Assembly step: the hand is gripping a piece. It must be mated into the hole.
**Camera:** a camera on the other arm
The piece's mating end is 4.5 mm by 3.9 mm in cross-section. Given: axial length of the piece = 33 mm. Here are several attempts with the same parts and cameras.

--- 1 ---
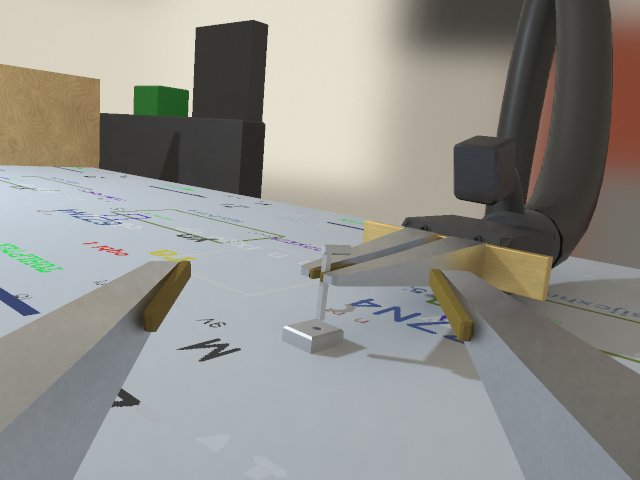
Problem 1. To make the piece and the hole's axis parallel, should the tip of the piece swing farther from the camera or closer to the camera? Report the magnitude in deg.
2 deg farther

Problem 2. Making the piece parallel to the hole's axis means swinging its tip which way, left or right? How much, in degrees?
2 deg right

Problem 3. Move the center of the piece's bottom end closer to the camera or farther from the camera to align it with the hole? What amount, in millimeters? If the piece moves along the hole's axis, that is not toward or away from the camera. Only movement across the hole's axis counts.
5 mm farther
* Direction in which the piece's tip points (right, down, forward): [-0.11, 0.98, 0.14]

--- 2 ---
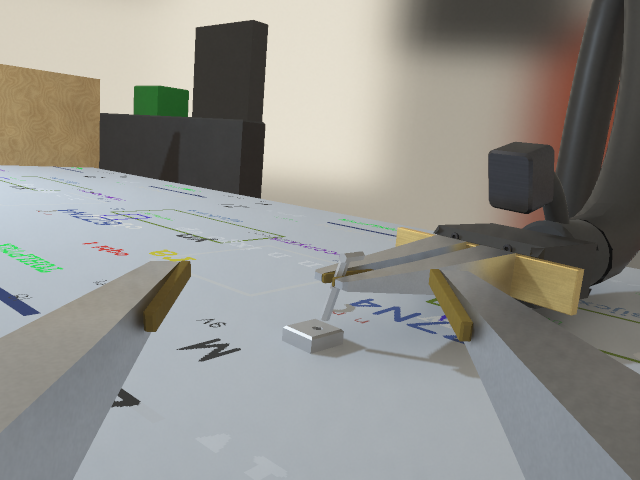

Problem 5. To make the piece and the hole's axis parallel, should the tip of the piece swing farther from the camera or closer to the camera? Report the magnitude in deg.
10 deg closer

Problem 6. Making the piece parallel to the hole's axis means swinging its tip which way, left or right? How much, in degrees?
13 deg right

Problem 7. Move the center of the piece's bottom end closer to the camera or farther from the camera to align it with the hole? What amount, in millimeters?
0 mm
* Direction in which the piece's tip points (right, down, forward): [-0.30, 0.90, 0.33]

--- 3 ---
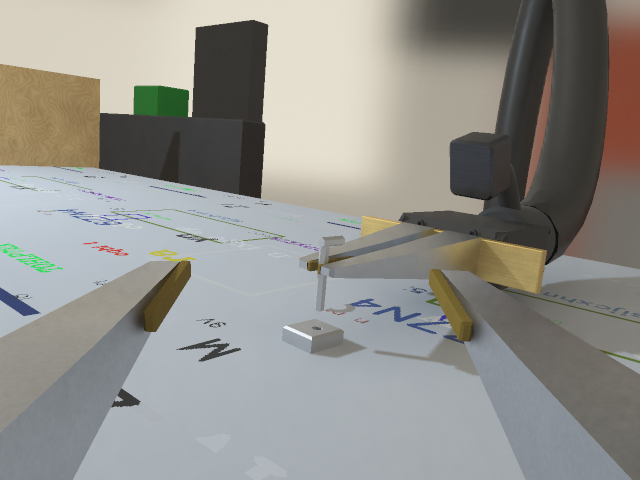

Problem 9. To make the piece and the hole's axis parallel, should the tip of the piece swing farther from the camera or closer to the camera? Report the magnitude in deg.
0 deg

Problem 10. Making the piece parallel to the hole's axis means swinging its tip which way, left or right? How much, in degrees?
0 deg

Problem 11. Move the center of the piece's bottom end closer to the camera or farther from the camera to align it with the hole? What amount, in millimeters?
0 mm
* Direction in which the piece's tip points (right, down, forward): [-0.08, 0.98, 0.17]

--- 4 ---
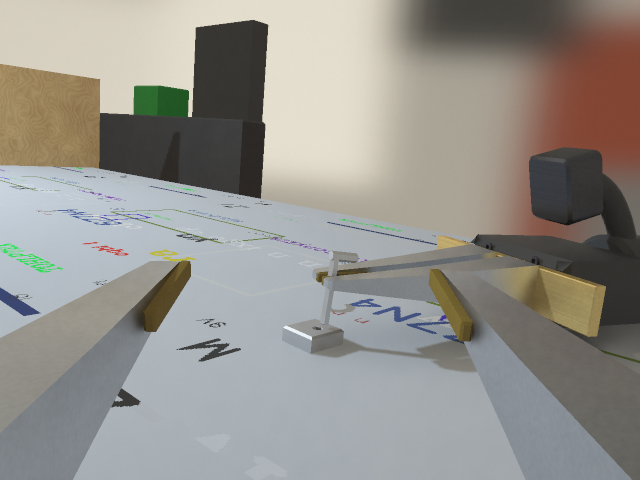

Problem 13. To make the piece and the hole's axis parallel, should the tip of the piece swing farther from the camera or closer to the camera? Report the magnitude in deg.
5 deg farther

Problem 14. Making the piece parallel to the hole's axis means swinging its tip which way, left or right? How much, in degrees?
4 deg right

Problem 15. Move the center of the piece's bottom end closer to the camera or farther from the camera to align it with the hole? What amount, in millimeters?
1 mm closer
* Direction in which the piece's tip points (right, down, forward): [-0.16, 0.98, 0.08]
